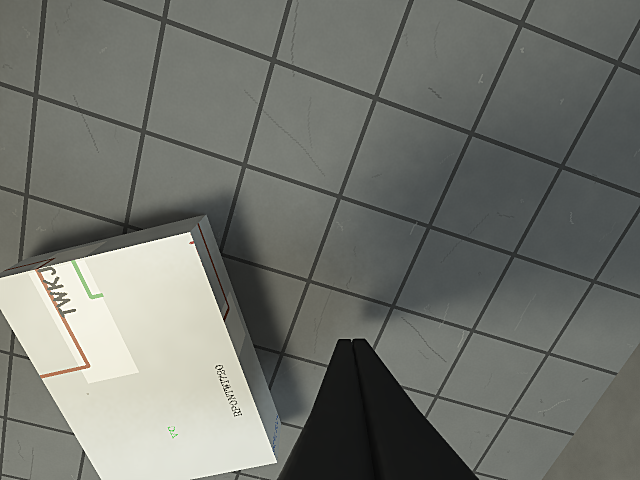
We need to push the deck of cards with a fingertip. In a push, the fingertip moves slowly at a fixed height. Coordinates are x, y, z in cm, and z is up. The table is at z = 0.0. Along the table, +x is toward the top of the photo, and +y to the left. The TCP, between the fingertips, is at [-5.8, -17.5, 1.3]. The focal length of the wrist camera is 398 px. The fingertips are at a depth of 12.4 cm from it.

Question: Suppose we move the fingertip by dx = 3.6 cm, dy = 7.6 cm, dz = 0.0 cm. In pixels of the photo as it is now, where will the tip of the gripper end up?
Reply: [81, 239]

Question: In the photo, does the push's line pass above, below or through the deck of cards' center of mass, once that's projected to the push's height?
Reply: Above it

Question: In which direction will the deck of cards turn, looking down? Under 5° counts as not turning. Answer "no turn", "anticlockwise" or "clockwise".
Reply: anticlockwise

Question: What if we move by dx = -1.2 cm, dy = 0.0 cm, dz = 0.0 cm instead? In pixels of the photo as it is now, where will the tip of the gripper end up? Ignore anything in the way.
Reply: [350, 379]

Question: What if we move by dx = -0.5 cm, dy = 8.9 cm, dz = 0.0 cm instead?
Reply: [66, 362]

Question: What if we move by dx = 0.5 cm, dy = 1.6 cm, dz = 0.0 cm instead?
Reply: [298, 334]

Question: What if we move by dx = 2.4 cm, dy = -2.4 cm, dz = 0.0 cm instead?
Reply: [437, 275]

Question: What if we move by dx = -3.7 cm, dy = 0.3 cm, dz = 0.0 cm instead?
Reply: [341, 437]
